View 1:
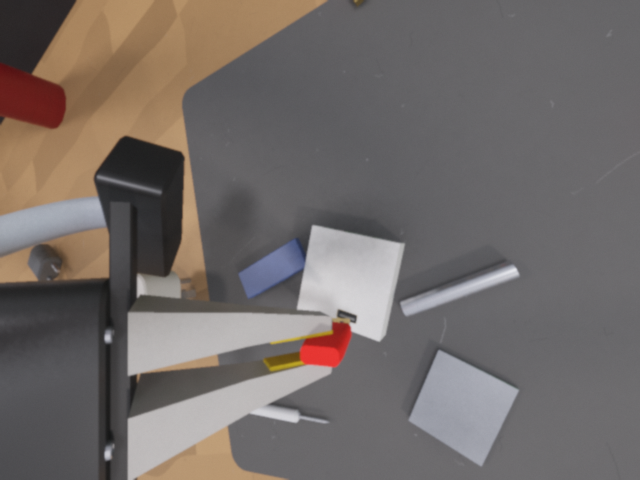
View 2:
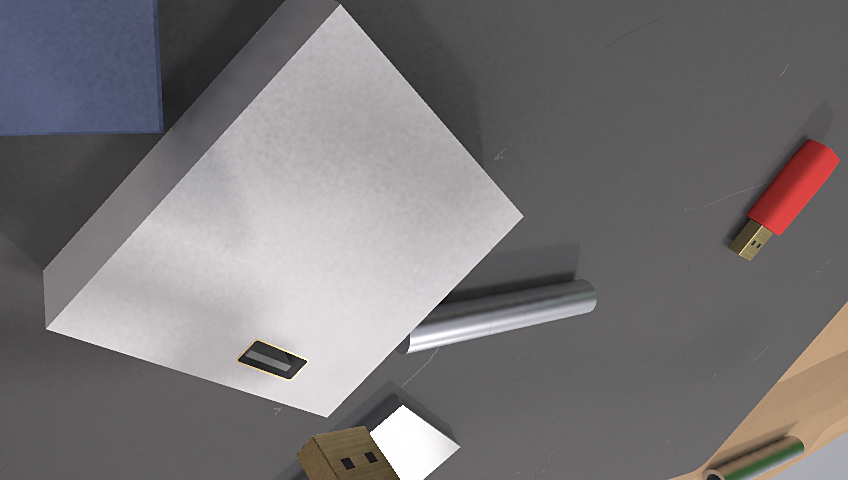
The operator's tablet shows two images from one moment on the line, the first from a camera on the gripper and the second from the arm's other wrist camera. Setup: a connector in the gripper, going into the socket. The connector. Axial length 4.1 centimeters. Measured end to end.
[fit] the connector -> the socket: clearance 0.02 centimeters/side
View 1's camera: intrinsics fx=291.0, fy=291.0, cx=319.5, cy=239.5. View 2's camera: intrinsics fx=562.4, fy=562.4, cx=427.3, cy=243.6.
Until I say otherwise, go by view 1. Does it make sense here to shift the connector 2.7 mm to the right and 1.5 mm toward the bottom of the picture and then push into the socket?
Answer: Not yet. That move goes the wrong way. Tilt the connector's back end 13° to the left and 3° toward the top of the picture, pivoting on its tip. Roll it 12° clockwise, as seen from its back end. Move the connector 2.7 mm to the left and 1.5 mm toward the bottom of the picture. Then slide it straight in.
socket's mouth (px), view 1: (346, 316)
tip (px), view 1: (338, 322)
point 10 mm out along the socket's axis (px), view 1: (340, 320)
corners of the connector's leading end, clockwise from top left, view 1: (327, 317), (349, 318), (349, 327), (327, 325)
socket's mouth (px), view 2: (274, 360)
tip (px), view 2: (331, 439)
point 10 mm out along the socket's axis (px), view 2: (293, 403)
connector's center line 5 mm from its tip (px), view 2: (348, 466)
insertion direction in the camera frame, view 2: [-0.49, -0.55, 0.68]
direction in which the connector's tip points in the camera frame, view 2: [-0.59, -0.63, 0.50]
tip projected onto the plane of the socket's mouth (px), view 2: (291, 356)
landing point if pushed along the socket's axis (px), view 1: (351, 314)
